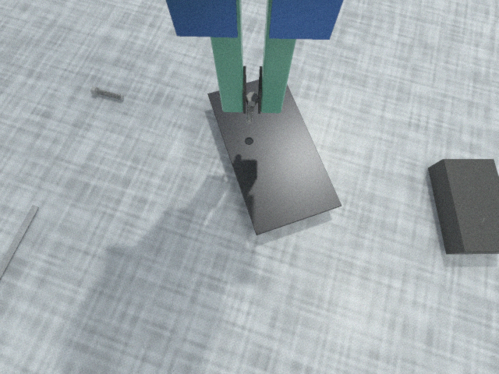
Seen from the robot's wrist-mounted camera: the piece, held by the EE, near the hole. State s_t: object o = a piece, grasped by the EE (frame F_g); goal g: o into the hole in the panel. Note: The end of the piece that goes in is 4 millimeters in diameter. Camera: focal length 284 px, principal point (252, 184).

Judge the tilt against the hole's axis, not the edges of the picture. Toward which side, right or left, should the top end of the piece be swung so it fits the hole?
left
